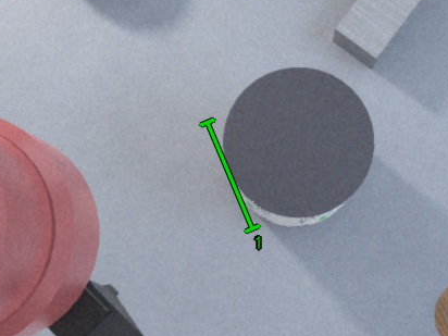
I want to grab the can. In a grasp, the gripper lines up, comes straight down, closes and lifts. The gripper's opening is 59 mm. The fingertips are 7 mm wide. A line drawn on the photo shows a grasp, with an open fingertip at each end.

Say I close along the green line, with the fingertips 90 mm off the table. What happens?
It slips out as the fingers close.
